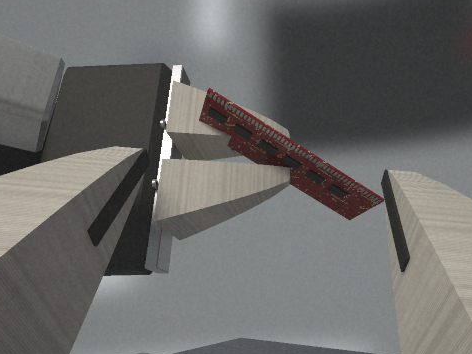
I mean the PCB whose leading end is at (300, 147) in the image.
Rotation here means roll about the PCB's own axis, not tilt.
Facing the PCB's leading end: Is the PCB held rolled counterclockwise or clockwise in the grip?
Clockwise
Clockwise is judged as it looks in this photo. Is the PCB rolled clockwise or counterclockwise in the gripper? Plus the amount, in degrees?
Clockwise, 25 degrees
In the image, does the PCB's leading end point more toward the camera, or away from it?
Toward
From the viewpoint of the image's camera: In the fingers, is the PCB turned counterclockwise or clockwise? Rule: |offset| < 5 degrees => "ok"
Clockwise
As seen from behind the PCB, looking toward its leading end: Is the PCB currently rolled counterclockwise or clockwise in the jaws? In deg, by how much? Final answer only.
Counterclockwise, 25 degrees
